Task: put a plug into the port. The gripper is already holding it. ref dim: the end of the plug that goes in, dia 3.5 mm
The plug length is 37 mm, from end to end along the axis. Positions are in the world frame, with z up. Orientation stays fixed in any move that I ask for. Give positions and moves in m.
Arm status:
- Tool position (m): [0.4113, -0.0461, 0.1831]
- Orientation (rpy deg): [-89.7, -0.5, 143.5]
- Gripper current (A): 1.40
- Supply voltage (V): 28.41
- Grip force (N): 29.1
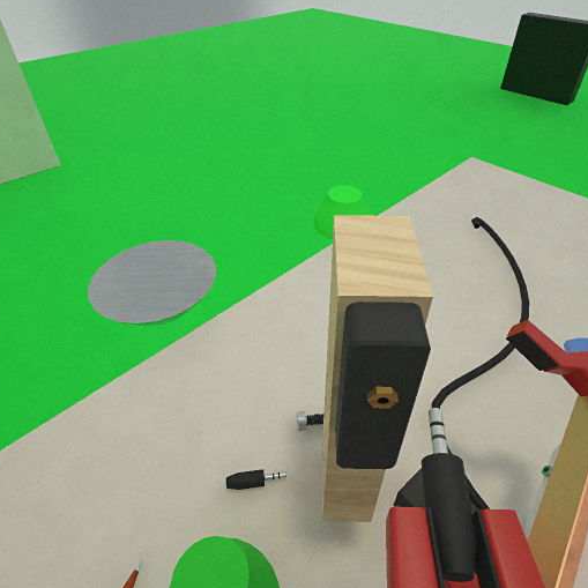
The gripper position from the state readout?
[0.4113, -0.0461, 0.1831]
